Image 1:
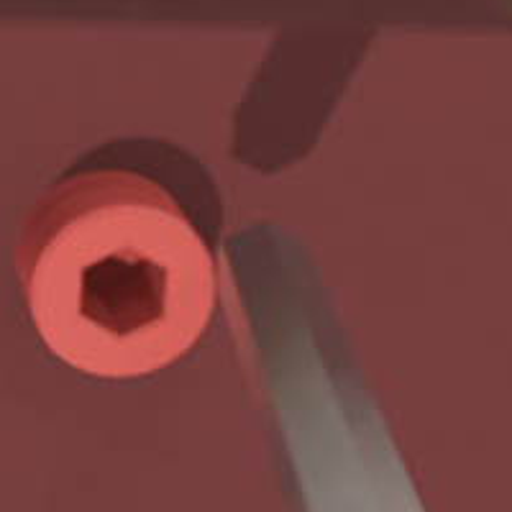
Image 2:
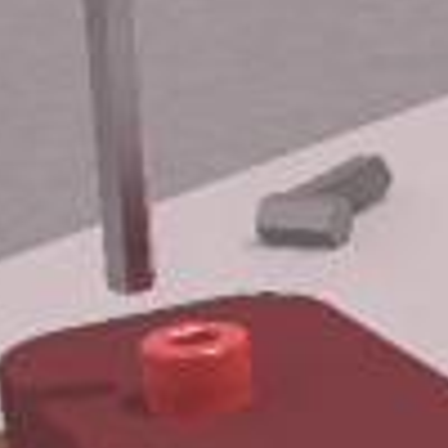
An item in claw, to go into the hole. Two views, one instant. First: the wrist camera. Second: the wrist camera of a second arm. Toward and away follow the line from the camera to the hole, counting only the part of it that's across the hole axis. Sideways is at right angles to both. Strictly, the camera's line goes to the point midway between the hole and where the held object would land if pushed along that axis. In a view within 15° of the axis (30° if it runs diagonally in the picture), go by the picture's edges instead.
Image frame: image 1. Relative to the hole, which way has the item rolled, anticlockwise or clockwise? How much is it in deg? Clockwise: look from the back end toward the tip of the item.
1° anticlockwise
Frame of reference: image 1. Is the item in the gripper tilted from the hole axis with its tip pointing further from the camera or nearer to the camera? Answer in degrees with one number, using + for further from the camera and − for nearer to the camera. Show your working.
If it were straight, the item would be seen about 26° from end-on
It's seen about 22° from end-on
Its back end leans 26 - 22 = 4° nearer to the camera, so its tip points further from the camera
Answer: 4
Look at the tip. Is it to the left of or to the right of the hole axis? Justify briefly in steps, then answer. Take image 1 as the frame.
Tip at x=260, y=262, hole at x=124, y=293
Gap along the axis ≈ 5.0 mm
Pushed straight in, it lands at x=240, y=234
Its miss has a component of 129.9 px to the right
Scale that way ≈ 15.42 px/mm
Offset = 129.9 / 15.42 = 8.4 mm
Answer: Right
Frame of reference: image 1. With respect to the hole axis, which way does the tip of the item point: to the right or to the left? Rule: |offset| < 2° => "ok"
Right
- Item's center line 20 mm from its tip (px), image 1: x=310, y=396
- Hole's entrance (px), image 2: x=193, y=337
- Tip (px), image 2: x=132, y=286
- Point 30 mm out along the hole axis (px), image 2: x=164, y=63
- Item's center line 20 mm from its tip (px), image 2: x=118, y=112
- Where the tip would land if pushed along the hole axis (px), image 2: x=136, y=328
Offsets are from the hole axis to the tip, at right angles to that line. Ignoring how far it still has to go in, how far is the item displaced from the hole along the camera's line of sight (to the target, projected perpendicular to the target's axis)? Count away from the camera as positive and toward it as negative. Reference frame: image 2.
+5.6 mm
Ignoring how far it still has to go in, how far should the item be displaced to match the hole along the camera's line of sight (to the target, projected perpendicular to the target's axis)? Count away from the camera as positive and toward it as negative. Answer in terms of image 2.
-5.6 mm
